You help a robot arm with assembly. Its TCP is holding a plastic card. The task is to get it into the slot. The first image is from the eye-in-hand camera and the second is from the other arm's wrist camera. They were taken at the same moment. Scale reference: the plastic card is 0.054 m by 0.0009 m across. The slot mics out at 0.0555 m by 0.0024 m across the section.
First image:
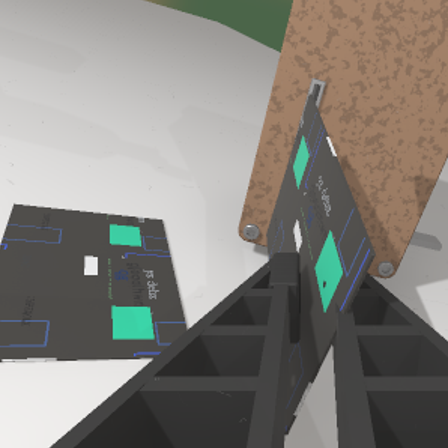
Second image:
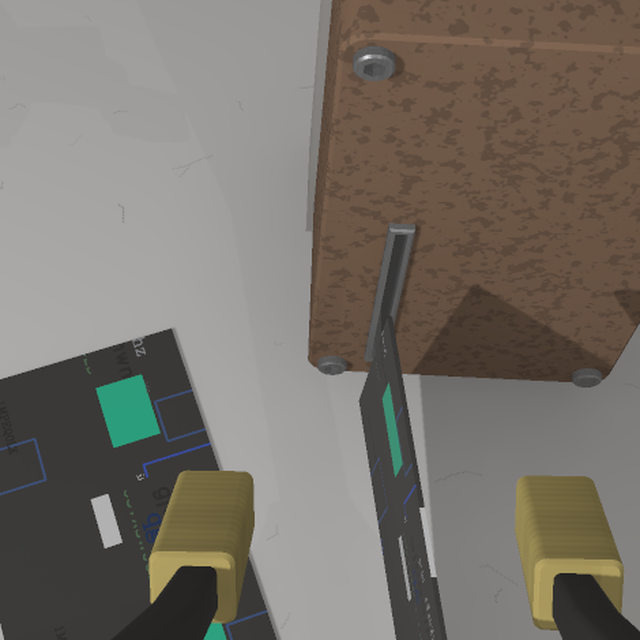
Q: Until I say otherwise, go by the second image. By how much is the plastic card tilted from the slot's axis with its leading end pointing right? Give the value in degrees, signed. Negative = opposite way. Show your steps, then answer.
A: Leading end at (373, 361)
50 mm back along its center line: (415, 619)
If it were straight, that would be at (371, 615)
The difference has a component of 44.9 px right
At about 5.5 px/mm, that's 44.9 / 5.5 = 8.2 mm
Its back end leans asin(8.2 / 50) = 9° that way, so its leading end points left
Final answer: -9

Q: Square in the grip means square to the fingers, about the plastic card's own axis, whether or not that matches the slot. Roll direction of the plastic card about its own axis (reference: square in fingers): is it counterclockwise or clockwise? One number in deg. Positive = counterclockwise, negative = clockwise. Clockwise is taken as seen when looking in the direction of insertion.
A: -18

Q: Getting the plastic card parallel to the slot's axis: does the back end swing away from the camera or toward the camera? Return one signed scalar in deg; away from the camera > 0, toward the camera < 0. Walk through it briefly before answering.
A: If it were straight, the plastic card would be seen about 65° from end-on
It's seen about 73° from end-on
Its back end leans 73 - 65 = 8° away from the camera, so its leading end points toward the camera
Final answer: -8

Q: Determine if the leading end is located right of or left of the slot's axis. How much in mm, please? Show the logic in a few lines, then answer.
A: Leading end at (373, 361), slot at (387, 303)
Gap along the axis ≈ 13.0 mm
Pushed straight in, it lands at (374, 303)
Its miss has a component of 13.1 px left
Scale that way ≈ 4.9 px/mm
Offset = 13.1 / 4.9 = 2.7 mm
Final answer: 2.7 mm left
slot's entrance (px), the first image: (296, 161)
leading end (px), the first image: (286, 170)
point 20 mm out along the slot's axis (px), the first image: (293, 177)
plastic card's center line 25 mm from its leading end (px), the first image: (293, 207)
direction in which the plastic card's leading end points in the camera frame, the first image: [-0.13, -0.62, 0.77]
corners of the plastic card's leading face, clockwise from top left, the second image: (386, 318), (391, 318), (363, 397), (359, 398)
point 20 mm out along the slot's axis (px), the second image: (387, 393)
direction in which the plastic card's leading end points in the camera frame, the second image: [-0.13, -0.91, 0.38]
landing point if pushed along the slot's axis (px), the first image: (288, 160)

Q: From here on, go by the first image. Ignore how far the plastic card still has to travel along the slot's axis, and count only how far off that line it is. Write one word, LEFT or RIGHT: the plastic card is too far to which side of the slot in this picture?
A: LEFT

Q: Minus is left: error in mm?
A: -2.7 mm
